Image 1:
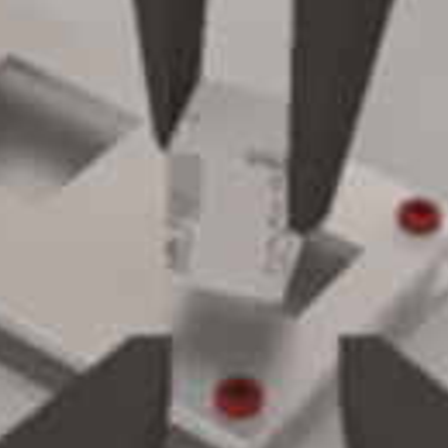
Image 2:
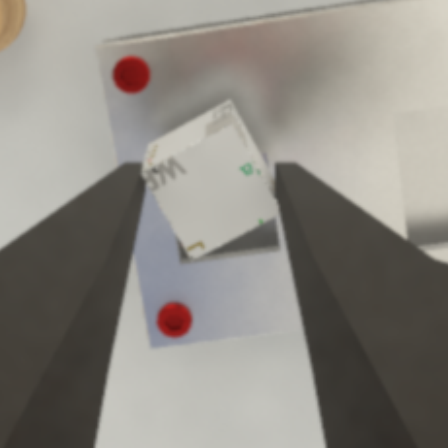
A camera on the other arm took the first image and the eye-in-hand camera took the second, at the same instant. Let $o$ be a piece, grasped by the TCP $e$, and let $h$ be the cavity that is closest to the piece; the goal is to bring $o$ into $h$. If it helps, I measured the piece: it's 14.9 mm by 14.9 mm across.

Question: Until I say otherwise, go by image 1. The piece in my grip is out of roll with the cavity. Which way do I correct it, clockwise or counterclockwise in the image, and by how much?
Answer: Clockwise, by 20°.

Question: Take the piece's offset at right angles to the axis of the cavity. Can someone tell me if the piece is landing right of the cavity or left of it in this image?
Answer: It's landing left of it.

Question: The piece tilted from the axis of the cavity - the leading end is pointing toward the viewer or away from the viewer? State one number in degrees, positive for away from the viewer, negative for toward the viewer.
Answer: -1

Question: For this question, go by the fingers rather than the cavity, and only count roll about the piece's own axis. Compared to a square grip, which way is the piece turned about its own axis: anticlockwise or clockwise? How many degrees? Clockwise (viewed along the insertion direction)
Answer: 29° anticlockwise

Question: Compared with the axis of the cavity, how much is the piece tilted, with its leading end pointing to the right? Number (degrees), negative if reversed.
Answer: 2

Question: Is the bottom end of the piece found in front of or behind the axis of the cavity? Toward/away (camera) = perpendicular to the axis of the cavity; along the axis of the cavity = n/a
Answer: in front

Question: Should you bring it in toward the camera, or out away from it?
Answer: Out away from it
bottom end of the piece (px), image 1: (236, 255)
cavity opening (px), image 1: (275, 256)
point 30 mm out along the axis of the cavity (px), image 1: (296, 74)
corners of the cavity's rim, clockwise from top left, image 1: (183, 262), (257, 195), (365, 249), (294, 320)
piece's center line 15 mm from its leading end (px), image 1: (241, 161)
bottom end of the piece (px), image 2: (211, 161)
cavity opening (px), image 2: (222, 209)
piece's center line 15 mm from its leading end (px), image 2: (211, 183)
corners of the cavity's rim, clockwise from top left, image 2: (163, 167), (266, 152), (280, 251), (180, 264)
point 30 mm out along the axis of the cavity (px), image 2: (217, 265)
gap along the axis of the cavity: 7.4 mm
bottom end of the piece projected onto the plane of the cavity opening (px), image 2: (213, 152)
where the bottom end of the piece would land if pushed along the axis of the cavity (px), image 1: (232, 297)
